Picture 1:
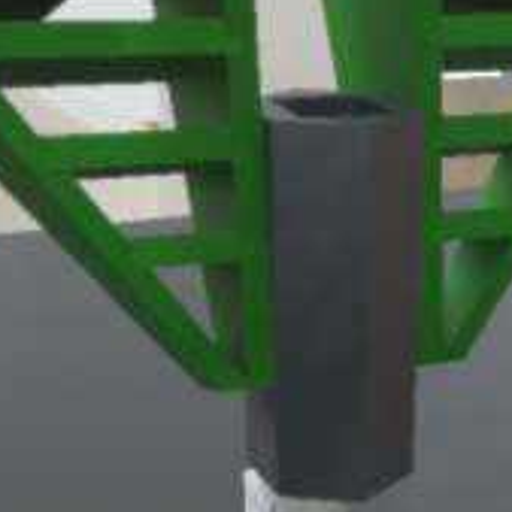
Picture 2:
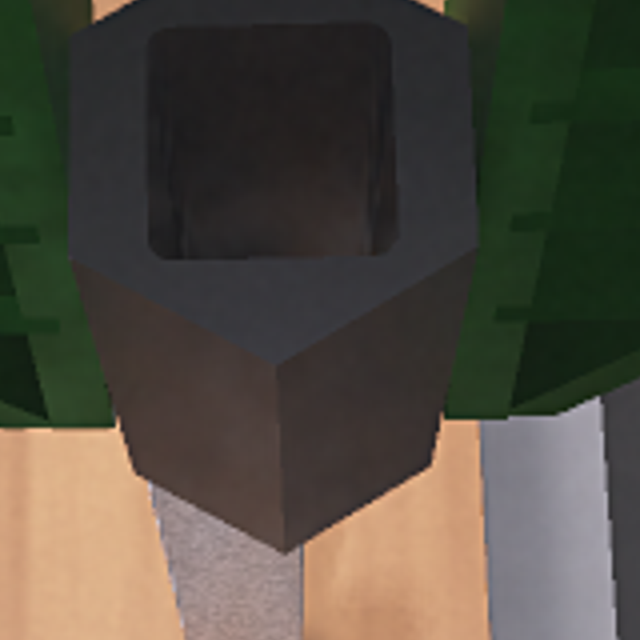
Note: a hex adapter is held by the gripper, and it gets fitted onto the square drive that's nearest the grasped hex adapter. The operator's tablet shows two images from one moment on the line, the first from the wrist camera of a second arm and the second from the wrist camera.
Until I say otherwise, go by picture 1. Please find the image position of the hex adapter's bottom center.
(330, 471)
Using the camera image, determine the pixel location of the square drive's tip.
(296, 480)
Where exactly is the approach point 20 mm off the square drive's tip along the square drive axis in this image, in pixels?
(292, 221)
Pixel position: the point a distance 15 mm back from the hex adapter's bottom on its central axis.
(330, 281)
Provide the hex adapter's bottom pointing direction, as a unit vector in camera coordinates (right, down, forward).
[-0.06, 0.89, 0.46]
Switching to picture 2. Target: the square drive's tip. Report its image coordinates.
(219, 366)
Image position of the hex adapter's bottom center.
(280, 388)
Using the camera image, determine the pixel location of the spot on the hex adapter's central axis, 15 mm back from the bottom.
(276, 272)
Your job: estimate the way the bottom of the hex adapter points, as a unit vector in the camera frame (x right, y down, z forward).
[0.01, 0.30, 0.95]
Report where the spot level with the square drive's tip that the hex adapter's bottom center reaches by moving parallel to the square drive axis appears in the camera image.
(280, 395)
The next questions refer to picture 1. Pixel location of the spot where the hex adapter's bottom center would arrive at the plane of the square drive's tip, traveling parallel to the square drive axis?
(330, 481)
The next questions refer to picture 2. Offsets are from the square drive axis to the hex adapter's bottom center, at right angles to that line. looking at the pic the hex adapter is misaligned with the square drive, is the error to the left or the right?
to the right
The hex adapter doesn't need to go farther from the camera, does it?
Yes, it does.
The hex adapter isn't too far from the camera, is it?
No, it isn't.
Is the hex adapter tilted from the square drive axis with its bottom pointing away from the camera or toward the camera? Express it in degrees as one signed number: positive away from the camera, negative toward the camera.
1
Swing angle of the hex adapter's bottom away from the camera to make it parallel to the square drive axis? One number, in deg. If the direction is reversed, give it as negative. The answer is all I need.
-1
